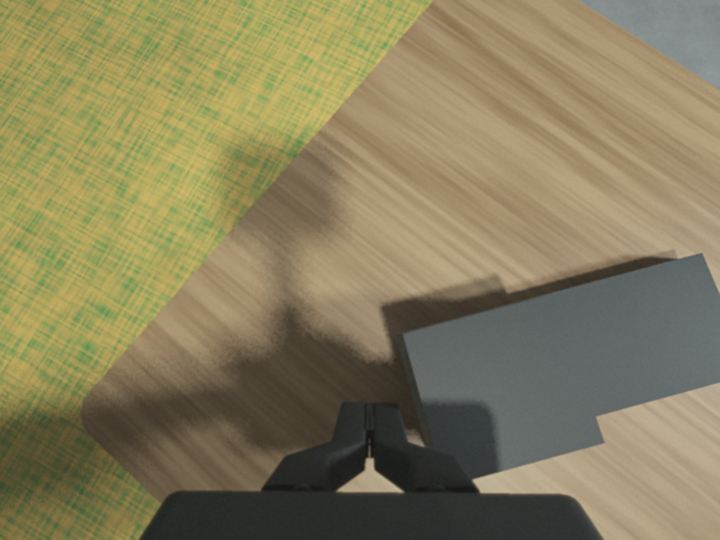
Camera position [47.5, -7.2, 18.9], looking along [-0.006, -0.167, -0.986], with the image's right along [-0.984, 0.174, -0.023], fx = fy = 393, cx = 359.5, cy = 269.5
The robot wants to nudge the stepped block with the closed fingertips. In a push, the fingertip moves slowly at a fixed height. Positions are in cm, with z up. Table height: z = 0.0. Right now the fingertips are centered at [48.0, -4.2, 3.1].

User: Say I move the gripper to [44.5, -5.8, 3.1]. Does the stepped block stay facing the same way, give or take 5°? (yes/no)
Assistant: no

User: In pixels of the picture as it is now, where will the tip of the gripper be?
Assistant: [450, 359]

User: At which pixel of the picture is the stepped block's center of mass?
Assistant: [532, 365]

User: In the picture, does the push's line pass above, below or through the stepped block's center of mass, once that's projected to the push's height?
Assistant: Above it
